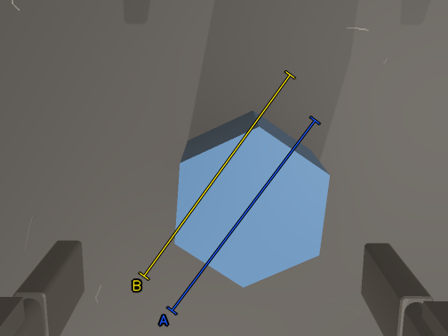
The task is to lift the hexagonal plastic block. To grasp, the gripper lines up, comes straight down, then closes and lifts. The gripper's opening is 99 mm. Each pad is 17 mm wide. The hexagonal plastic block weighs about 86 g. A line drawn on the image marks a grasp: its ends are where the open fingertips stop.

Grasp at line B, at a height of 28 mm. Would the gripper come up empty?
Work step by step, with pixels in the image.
Open fingertips: (144, 276) and (290, 74)
Way in: clear.
The fingers overlap it by 9 mm from their tips.
Width at the pads: 54 mm
Once gripped, the pads press on it head-on.
Weight: about 86 g
Center of mass: (248, 193), 16 mm horizontally from the middle of where it's gripped
The pads can hold that.
Answer: No.
